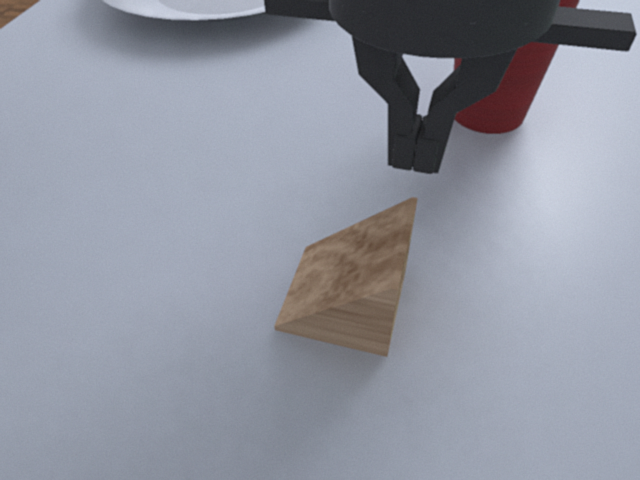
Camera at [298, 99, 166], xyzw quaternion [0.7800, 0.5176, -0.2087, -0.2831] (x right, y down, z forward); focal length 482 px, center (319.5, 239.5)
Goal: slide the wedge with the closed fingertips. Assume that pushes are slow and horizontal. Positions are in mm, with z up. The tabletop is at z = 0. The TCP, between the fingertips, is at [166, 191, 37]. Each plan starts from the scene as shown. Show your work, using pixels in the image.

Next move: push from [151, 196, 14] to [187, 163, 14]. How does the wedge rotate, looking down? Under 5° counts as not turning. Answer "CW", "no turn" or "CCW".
Center of mass: [359, 280]
Path: [404, 175] to [373, 250]
The line of the push goes through the center of mass.
That leaves almost no lever to turn it.
Answer: no turn

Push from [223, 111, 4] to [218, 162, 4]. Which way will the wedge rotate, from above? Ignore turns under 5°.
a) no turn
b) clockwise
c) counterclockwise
Center of mass: [359, 280]
Path: [286, 384] to [407, 324]
Looking along the push, its line passes 20 mm right of the center of mass.
Pushing on the right turns it counterclockwise.
Answer: c
